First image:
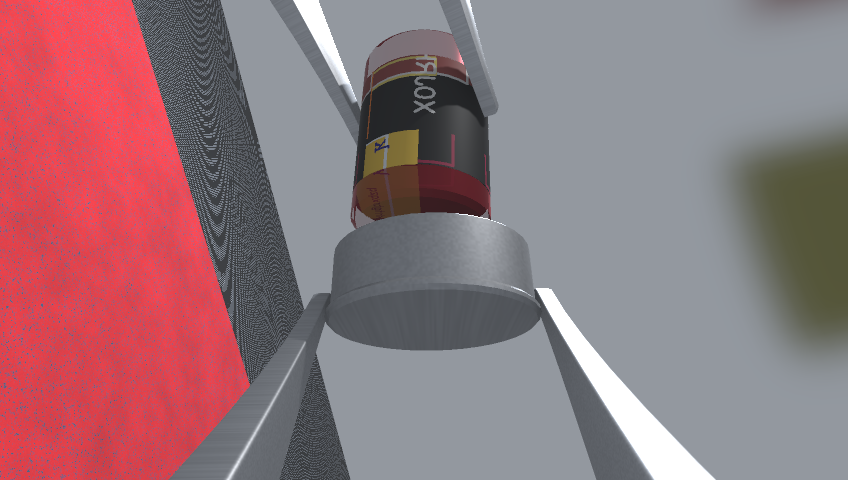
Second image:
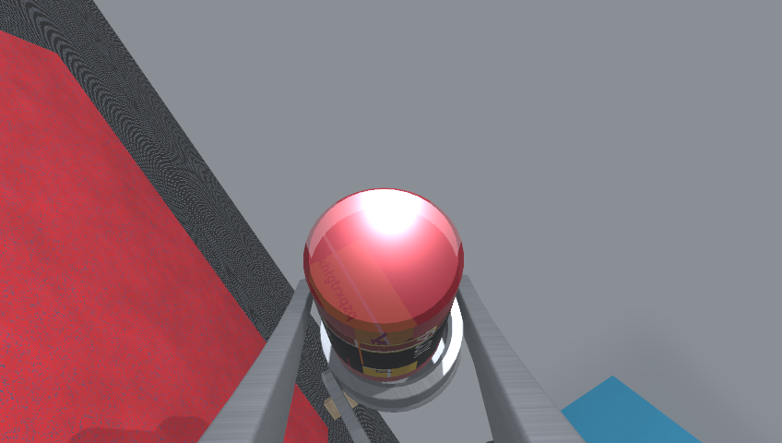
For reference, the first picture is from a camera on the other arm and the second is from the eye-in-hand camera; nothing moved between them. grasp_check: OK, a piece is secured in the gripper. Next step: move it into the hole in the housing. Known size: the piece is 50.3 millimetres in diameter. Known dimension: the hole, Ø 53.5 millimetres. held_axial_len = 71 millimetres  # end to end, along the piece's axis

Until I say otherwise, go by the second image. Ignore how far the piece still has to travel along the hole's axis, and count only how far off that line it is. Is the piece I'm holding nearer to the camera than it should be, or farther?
It's nearer than it should be.
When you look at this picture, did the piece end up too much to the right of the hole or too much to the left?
left
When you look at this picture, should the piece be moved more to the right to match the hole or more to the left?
right
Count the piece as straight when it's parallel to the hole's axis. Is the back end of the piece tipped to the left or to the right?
right
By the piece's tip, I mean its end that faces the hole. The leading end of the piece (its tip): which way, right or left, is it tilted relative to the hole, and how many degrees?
Left, 3°
